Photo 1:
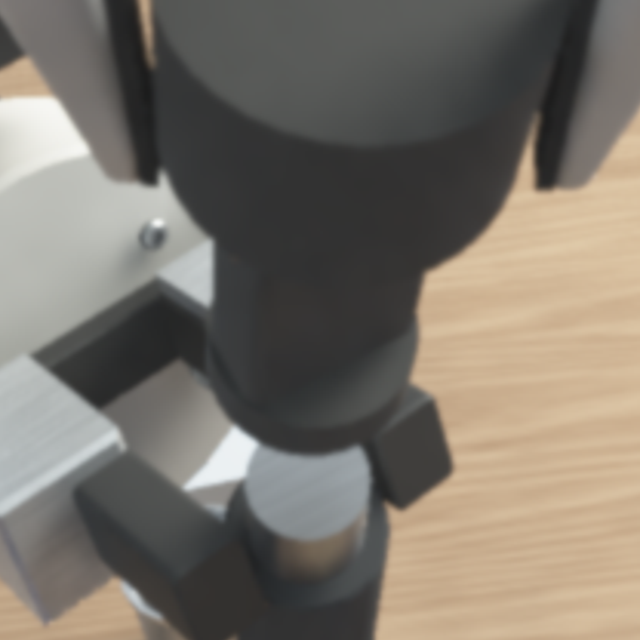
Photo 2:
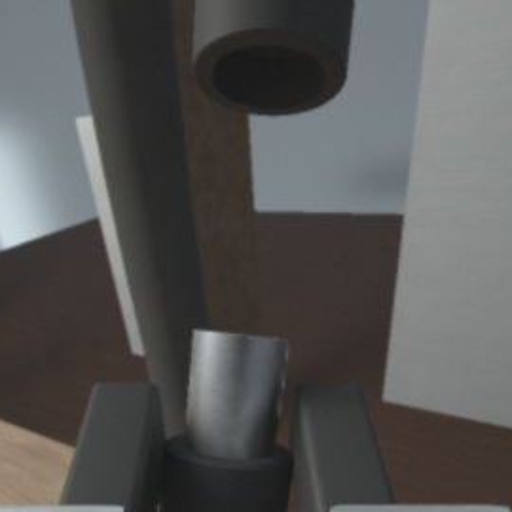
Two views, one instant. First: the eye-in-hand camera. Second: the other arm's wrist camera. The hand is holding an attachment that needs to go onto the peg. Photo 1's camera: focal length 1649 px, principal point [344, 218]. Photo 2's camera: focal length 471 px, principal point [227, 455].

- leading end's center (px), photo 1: [309, 361]
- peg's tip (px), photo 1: [307, 479]
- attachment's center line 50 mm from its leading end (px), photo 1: [341, 112]
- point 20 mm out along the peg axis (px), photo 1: [308, 420]
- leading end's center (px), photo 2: [268, 80]
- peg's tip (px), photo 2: [241, 335]
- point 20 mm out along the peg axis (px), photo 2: [256, 203]
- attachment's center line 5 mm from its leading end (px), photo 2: [271, 40]
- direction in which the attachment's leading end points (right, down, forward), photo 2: [-0.07, 0.97, 0.23]
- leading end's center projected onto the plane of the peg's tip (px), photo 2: [240, 335]
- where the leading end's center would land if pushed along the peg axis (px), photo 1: [307, 477]

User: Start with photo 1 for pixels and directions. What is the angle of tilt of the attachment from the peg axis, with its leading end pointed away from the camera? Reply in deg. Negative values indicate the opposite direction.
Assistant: 0

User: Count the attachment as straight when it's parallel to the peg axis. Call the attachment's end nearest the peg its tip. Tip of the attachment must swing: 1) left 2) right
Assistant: 2

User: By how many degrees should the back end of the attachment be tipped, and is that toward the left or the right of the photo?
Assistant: 3°, toward the left.
